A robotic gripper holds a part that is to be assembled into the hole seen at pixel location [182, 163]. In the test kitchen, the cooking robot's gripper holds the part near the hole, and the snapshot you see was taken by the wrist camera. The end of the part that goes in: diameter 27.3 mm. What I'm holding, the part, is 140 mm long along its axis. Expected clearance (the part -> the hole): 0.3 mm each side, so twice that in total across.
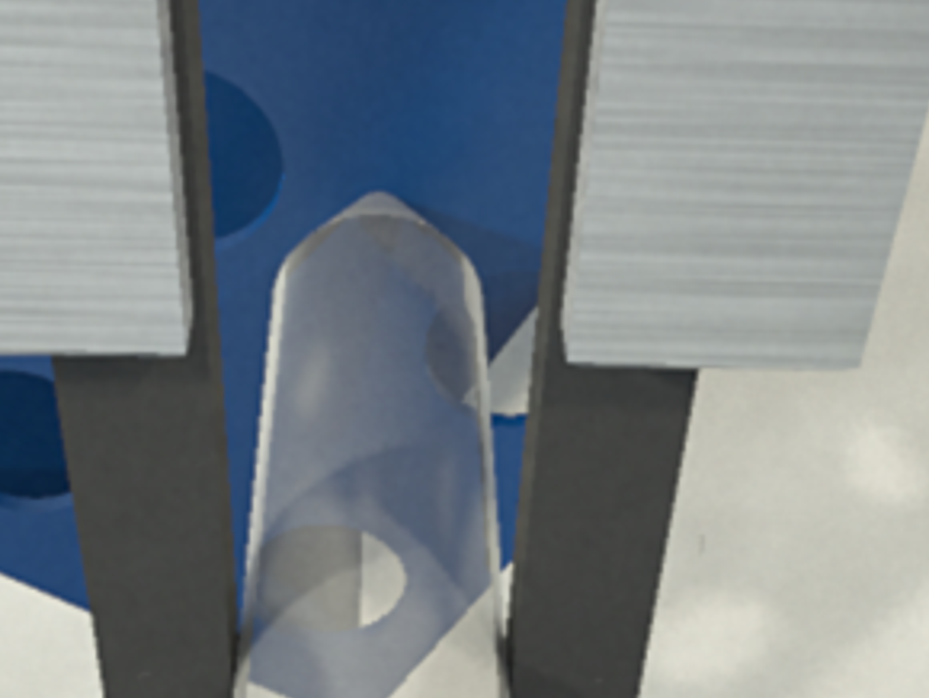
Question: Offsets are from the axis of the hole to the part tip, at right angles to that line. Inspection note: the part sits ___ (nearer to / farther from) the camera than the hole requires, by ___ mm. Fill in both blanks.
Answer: Farther from, 3.5 mm
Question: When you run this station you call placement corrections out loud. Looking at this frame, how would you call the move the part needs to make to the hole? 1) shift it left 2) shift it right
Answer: 1
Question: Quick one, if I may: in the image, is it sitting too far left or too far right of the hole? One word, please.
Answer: right
